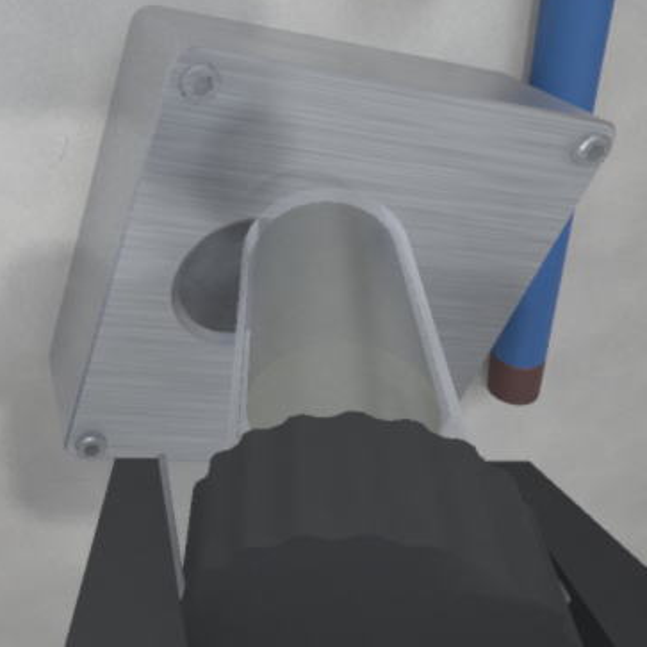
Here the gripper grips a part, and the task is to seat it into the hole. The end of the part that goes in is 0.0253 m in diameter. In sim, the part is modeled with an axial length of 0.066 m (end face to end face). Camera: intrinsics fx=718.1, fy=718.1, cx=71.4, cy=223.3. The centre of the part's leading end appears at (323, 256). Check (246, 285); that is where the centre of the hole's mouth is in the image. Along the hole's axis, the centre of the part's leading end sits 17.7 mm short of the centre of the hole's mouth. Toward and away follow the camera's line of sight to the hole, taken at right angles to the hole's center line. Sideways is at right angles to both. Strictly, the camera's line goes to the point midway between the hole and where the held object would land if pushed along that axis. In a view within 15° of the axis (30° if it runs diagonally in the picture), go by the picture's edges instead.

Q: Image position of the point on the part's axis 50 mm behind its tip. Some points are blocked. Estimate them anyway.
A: (349, 508)
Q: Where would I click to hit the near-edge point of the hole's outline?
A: (213, 242)
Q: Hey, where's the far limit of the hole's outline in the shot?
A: (277, 325)
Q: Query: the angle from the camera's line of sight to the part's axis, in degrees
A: 31 deg
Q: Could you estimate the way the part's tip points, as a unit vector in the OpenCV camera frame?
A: [0.24, -0.48, 0.85]
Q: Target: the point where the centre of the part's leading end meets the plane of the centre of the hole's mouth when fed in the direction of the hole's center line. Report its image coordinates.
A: (280, 205)
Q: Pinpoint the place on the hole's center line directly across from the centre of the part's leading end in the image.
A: (282, 343)
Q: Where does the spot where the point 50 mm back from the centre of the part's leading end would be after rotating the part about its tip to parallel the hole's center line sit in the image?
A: (541, 516)
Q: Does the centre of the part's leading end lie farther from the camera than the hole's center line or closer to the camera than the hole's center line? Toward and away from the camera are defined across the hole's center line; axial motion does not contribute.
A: Closer
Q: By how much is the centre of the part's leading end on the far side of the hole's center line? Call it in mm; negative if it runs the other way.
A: -11
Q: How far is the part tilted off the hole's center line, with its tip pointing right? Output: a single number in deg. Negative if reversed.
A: +18
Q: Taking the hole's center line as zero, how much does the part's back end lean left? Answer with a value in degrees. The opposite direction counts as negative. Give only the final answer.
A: +18
